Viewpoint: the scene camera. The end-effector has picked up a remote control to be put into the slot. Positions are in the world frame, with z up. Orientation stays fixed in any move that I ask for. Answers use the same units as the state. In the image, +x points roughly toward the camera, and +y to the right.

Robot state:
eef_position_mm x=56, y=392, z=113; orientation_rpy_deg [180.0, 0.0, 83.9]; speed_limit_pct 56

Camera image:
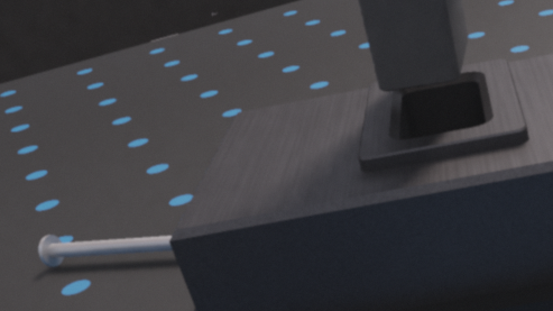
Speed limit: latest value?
56%
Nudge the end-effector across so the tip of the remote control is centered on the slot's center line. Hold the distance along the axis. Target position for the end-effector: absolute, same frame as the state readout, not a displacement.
x=62, y=393, z=113
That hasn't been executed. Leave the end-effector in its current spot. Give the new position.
x=56, y=392, z=113
